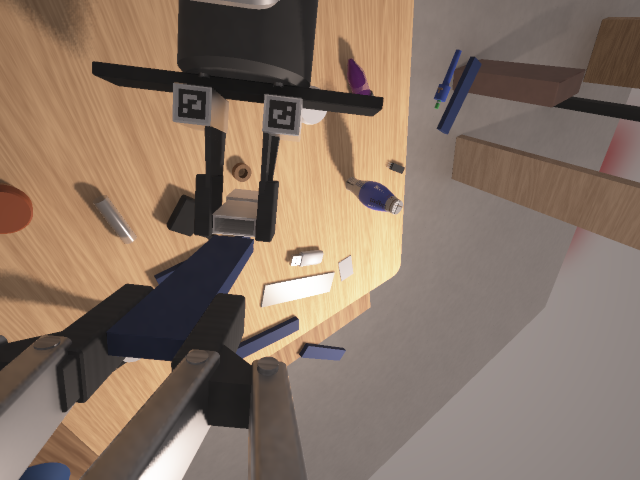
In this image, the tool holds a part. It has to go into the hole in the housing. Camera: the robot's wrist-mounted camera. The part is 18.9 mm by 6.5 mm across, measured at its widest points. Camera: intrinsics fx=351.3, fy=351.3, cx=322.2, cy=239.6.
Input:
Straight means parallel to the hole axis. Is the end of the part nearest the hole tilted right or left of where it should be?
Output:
right

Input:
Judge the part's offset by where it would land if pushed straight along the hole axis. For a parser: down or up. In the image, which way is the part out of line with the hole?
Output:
down

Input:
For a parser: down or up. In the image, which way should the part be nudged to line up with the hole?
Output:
up

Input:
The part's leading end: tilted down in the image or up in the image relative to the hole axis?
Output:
Down

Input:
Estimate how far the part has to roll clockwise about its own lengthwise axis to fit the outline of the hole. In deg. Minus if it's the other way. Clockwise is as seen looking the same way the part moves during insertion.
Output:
0
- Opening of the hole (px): (234, 226)
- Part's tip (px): (234, 243)
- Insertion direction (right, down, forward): [-0.04, -0.32, 0.95]
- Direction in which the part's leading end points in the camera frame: [0.00, -0.28, 0.96]
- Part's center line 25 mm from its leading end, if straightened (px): (221, 262)
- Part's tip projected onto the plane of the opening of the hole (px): (238, 236)
